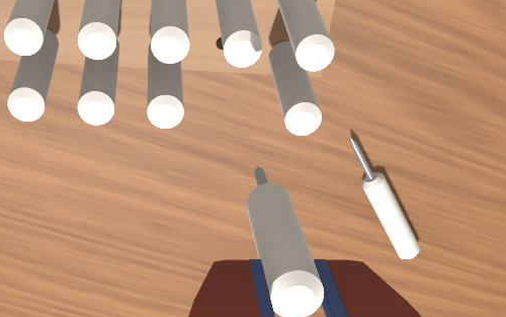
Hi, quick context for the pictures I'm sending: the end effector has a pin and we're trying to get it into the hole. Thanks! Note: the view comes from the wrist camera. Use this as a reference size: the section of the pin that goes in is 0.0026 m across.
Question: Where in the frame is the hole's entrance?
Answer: [222, 43]
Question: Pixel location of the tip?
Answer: [257, 167]
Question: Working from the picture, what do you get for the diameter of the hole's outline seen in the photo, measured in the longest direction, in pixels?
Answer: 14
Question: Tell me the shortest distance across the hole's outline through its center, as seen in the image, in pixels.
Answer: 13
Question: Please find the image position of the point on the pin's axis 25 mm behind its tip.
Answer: [269, 205]
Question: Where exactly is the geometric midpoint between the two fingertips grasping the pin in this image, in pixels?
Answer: [286, 267]
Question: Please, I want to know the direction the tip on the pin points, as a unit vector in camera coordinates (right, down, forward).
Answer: [0.00, -0.47, 0.88]
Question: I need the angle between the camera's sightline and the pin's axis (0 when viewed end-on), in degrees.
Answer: 21
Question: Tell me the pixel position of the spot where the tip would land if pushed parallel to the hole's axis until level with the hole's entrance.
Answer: [234, 46]
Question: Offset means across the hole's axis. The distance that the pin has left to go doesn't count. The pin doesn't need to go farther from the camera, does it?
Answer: No, it doesn't.
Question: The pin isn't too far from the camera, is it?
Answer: Yes, it is.
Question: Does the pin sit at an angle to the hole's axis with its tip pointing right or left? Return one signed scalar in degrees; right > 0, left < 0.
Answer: -2
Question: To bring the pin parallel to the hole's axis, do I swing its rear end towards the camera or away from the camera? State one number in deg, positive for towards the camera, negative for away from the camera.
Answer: -9
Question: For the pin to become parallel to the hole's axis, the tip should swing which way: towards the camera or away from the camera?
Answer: Towards
